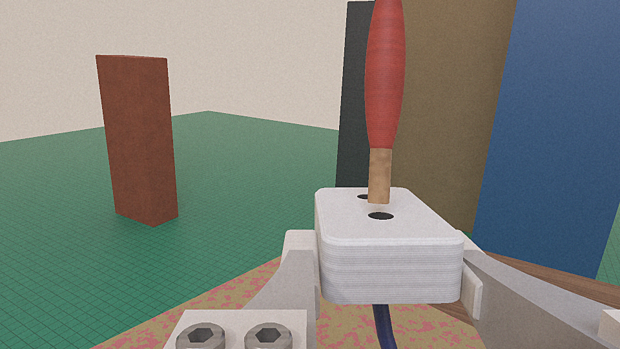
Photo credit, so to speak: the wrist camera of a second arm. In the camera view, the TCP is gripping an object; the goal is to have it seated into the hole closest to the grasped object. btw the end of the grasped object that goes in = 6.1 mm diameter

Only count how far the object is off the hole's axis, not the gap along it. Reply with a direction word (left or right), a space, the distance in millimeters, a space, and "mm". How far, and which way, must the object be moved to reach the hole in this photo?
right 1 mm
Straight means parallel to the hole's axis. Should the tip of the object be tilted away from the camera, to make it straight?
Yes
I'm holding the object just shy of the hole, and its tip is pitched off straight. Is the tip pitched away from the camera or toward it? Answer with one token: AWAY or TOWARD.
TOWARD
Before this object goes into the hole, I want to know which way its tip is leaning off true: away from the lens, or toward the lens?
Toward the lens
